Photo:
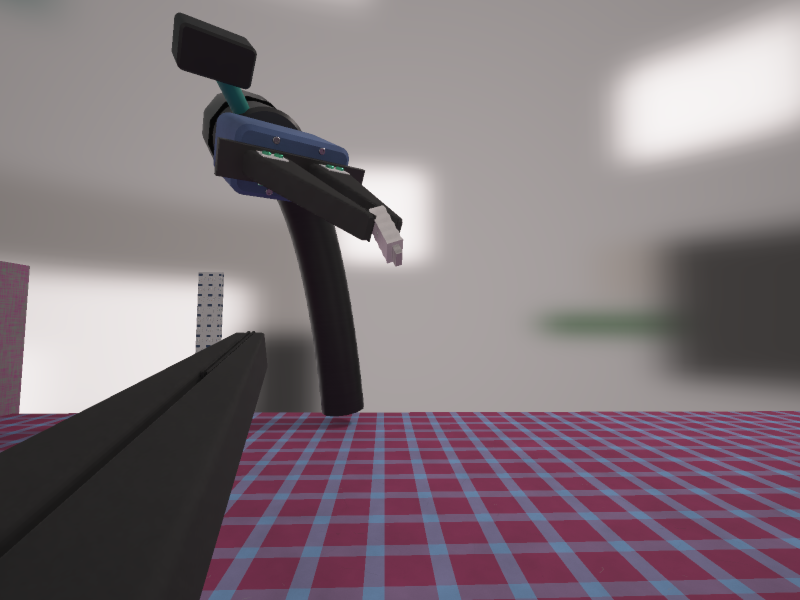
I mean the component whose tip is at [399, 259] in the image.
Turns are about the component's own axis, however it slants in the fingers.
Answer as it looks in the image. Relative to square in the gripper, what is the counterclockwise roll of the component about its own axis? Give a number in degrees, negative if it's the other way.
28
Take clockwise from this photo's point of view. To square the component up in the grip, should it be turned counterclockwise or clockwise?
Clockwise
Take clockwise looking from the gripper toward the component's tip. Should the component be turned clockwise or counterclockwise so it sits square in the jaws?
Counterclockwise
